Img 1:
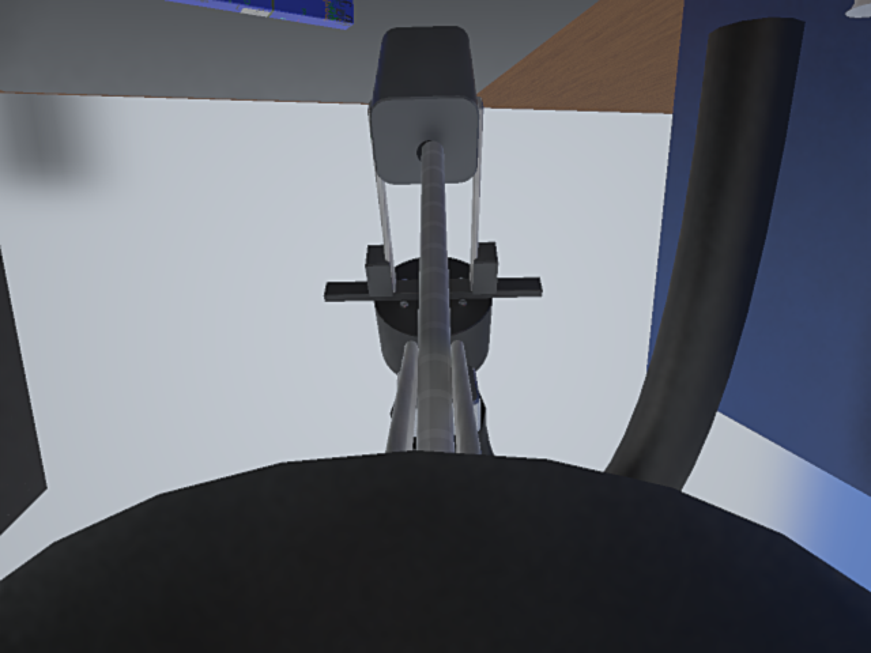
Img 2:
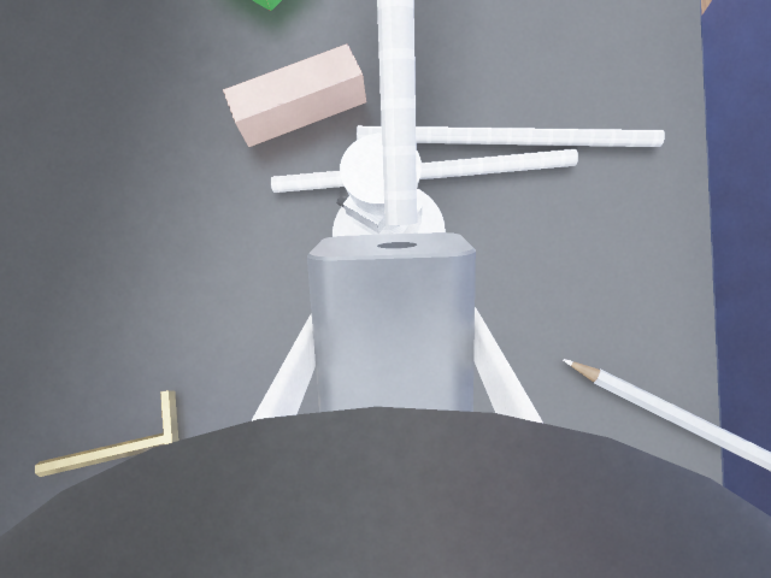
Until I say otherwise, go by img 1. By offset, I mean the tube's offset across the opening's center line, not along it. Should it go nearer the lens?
No

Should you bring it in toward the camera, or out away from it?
Out away from it

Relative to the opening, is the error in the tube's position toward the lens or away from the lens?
Toward the lens

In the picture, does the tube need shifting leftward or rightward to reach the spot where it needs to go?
It needs shifting leftward.

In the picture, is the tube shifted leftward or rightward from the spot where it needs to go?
It's shifted rightward.

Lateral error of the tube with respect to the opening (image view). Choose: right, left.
Right
